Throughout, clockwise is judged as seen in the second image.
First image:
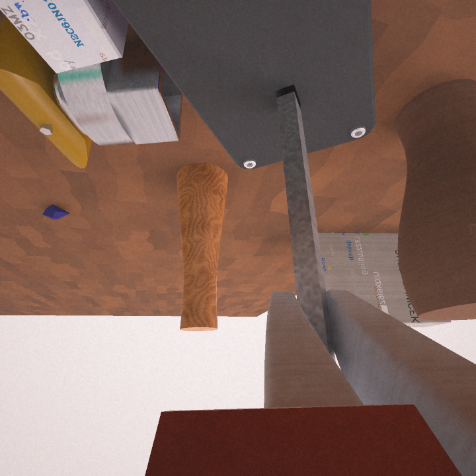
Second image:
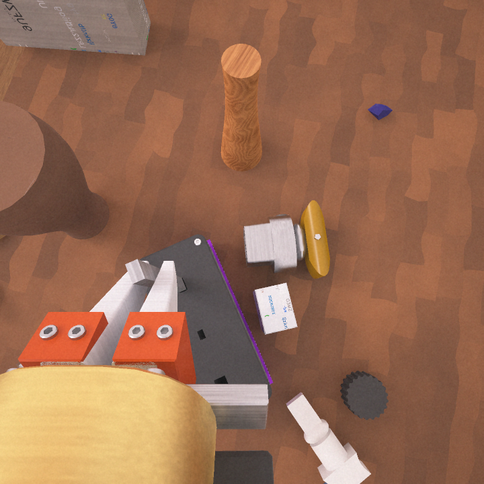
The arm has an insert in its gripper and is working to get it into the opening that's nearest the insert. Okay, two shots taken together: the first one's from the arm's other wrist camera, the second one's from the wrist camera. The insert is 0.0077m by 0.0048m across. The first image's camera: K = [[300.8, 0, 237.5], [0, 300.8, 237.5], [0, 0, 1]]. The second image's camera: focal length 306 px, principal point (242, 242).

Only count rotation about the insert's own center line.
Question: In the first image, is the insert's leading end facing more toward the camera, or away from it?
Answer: away
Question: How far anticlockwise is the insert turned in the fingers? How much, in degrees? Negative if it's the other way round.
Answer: 24
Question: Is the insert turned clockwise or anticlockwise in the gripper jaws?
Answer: anticlockwise
